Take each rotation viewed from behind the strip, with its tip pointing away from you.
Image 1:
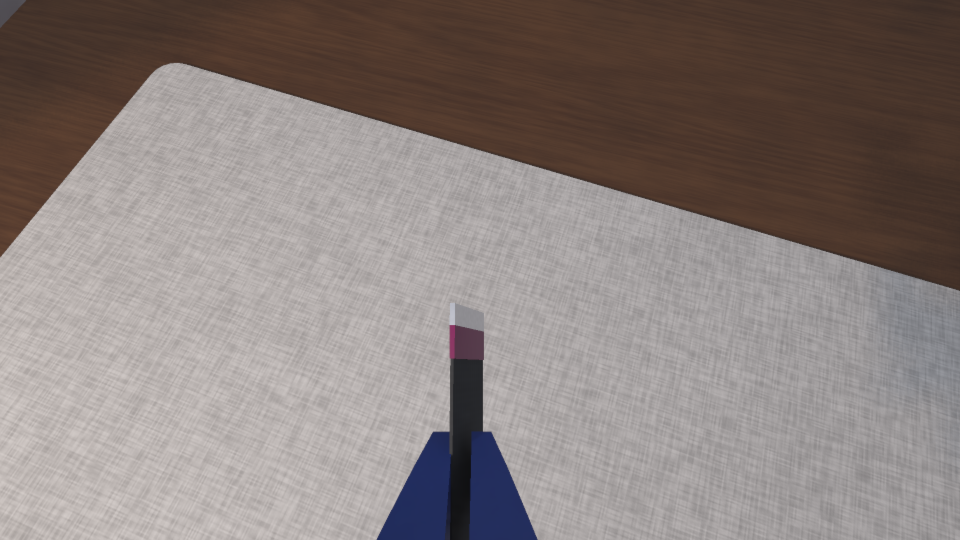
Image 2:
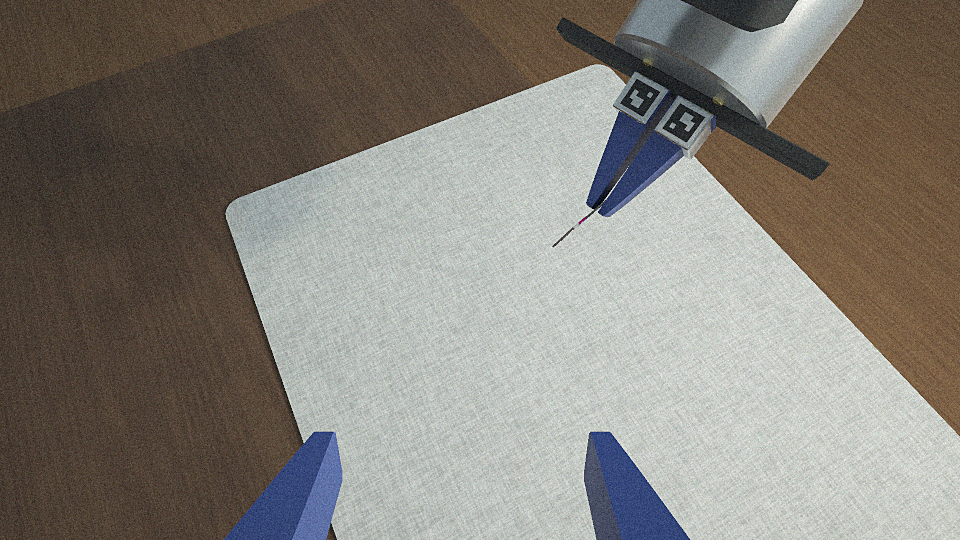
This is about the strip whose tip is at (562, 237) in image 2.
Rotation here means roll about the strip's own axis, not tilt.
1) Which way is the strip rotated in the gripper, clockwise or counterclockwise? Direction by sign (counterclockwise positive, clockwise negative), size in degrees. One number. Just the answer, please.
+17
